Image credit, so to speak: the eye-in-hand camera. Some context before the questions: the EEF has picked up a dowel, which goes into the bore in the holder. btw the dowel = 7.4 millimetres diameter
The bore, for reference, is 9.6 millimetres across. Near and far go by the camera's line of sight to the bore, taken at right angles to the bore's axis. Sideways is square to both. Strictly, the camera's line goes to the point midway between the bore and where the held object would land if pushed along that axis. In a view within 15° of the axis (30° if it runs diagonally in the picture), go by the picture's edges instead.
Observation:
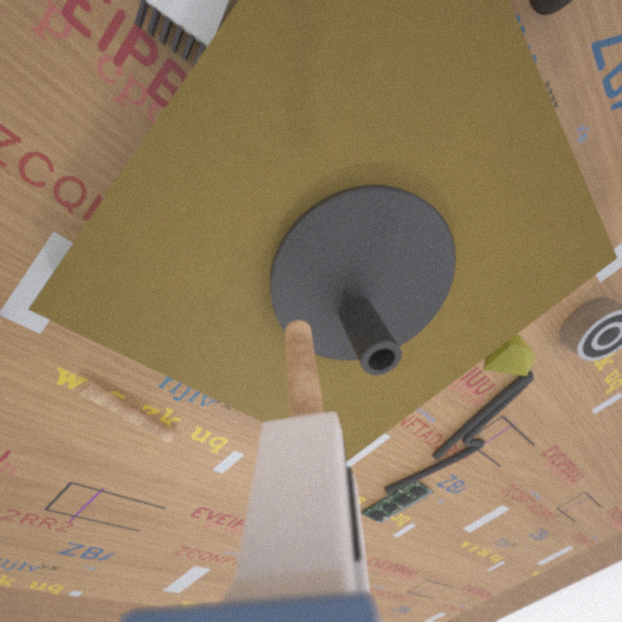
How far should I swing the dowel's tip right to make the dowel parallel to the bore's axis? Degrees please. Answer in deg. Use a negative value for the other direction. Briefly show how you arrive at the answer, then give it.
Tip at (298, 329)
20 mm back along its center line: (303, 378)
If it were straight, that would be at (309, 376)
The difference has a component of 6.6 px left
At about 4.09 px/mm, that's 6.6 / 4.09 = 1.6 mm
Its rear end leans asin(1.6 / 20) = 5° that way, so its tip points right
Answer: -5
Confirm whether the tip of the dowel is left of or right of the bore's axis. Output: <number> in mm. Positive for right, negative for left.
-20.6
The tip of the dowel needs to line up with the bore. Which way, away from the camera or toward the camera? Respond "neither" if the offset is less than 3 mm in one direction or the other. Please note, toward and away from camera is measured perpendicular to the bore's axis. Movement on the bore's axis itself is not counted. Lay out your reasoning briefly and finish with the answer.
Tip at (298, 329), bore at (381, 359)
Gap along the axis ≈ 0.4 mm
Pushed straight in, it lands at (297, 329)
Its miss has a component of 60.0 px toward the camera
Scale that way ≈ 2.43 px/mm
Offset = 60.0 / 2.43 = 24.7 mm
Answer: away
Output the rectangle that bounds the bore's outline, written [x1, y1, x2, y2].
[368, 348, 395, 370]
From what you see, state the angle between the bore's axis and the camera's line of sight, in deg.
46°
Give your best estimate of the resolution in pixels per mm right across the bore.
3.0
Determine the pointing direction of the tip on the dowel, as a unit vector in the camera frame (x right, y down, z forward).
[-0.09, -0.54, 0.84]
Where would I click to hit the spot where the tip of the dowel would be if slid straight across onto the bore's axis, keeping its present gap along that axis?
(382, 360)
